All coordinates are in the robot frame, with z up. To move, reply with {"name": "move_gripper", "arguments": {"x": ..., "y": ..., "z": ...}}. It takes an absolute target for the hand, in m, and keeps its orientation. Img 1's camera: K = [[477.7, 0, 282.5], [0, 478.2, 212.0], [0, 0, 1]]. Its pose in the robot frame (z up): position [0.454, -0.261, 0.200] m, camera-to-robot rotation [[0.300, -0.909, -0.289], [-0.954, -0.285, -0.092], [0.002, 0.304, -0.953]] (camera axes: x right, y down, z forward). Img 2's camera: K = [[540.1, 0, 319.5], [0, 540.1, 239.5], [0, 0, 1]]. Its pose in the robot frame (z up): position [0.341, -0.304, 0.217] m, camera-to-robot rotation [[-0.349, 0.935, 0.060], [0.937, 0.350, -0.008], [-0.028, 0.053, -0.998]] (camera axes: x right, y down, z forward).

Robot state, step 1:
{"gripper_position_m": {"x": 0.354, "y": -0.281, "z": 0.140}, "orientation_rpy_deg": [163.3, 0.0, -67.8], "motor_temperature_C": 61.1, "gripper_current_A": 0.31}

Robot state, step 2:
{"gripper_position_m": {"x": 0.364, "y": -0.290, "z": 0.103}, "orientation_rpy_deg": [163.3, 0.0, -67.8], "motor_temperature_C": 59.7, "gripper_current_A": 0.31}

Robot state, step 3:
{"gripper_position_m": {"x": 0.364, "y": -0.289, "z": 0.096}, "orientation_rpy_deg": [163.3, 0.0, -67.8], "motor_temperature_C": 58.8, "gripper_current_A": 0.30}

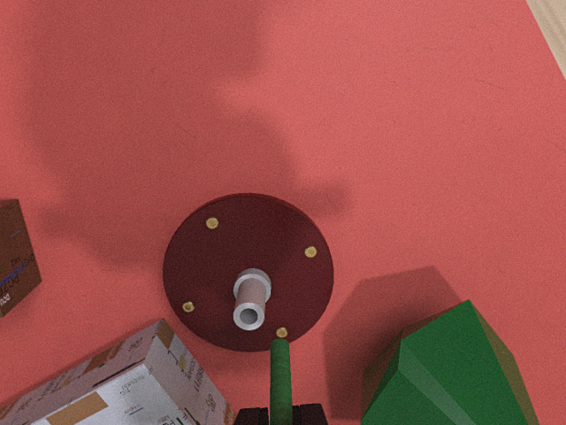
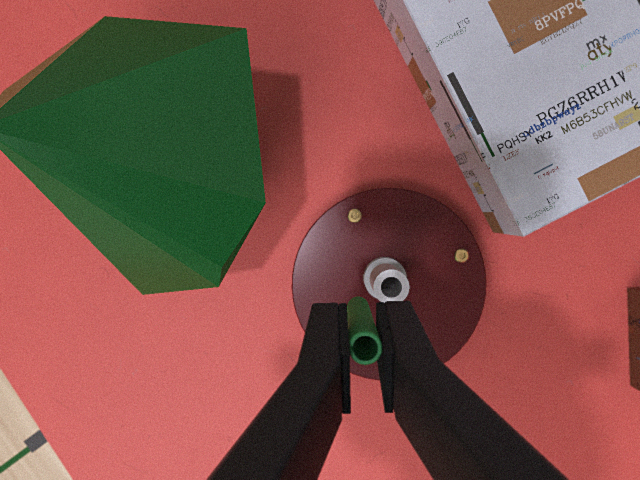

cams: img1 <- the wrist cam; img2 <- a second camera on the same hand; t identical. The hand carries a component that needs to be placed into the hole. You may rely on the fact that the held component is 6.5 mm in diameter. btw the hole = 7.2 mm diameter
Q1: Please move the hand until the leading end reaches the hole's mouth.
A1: {"name": "move_gripper", "arguments": {"x": 0.357, "y": -0.278, "z": 0.071}}
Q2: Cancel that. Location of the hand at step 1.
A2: {"x": 0.354, "y": -0.281, "z": 0.140}
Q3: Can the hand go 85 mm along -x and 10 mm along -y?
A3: {"name": "move_gripper", "arguments": {"x": 0.279, "y": -0.299, "z": 0.096}}
